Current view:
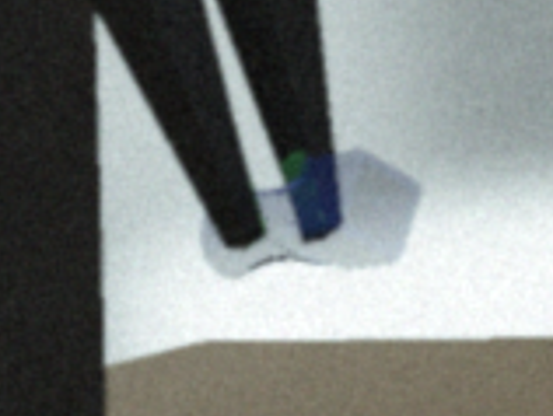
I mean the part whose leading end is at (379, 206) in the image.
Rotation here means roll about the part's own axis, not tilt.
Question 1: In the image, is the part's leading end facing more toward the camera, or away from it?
toward

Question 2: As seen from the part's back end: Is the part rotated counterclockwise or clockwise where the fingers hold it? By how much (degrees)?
28° counterclockwise

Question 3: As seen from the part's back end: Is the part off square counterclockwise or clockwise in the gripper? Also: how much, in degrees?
28° counterclockwise

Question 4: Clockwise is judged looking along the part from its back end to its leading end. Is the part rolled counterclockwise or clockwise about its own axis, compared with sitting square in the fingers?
counterclockwise
